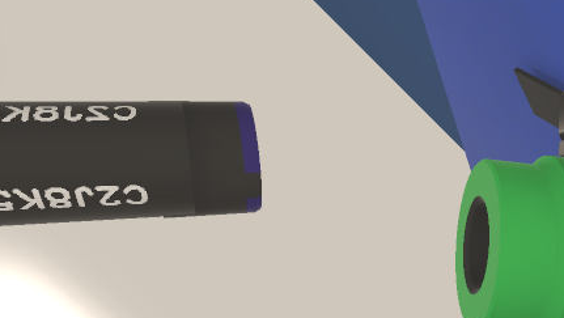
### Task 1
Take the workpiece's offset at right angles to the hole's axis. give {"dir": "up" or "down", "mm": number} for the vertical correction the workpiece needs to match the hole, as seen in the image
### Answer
{"dir": "down", "mm": 8.9}
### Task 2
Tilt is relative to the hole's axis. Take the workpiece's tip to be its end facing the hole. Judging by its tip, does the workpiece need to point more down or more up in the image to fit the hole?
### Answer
down
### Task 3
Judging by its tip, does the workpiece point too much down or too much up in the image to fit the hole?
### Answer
up
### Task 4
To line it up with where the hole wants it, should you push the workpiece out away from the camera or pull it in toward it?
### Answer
Push out
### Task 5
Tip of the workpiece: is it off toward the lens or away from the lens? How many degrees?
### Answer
Away from the lens, 6.7°
